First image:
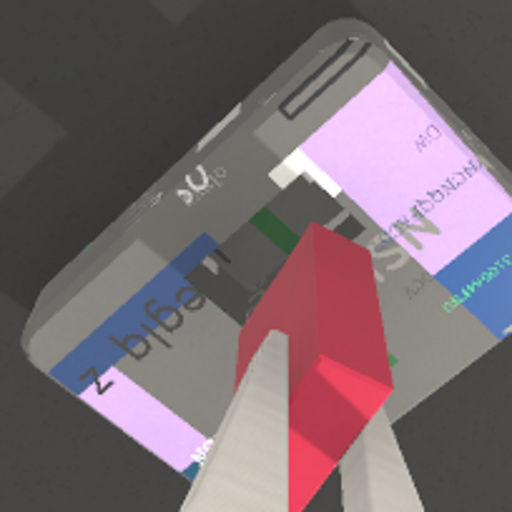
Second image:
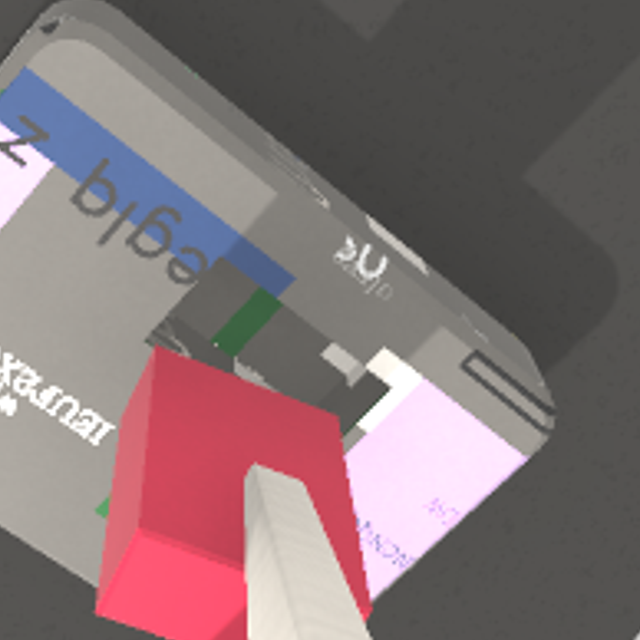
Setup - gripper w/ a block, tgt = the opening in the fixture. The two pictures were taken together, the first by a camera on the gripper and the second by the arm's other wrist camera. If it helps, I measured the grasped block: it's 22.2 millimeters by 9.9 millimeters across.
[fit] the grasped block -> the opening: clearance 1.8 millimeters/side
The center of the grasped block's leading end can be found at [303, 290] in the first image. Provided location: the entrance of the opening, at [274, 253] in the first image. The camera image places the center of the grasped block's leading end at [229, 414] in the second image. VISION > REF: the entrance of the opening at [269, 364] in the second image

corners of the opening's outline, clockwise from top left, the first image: [183, 277], [304, 170], [366, 228], [246, 330]
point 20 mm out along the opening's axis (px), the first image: [272, 325]
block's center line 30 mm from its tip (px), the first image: [307, 415]
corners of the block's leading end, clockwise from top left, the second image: [158, 347], [331, 415], [297, 477], [127, 413]
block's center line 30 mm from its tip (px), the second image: [233, 580]
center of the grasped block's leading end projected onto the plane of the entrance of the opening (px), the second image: [229, 402]
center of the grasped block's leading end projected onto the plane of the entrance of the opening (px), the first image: [303, 281]

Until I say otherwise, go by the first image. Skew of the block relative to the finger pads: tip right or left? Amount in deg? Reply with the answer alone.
0°

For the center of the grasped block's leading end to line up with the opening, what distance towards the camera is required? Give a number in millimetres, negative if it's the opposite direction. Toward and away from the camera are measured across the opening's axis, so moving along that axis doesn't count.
+5.0

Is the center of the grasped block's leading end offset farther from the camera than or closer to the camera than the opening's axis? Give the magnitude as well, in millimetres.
farther, 5.0 mm

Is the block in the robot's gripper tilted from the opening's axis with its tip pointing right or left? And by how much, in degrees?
0°

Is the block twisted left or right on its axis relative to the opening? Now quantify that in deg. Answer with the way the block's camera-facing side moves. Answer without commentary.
left, 16°

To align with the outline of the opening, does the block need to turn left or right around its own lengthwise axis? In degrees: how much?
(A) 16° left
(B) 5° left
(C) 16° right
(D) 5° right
C
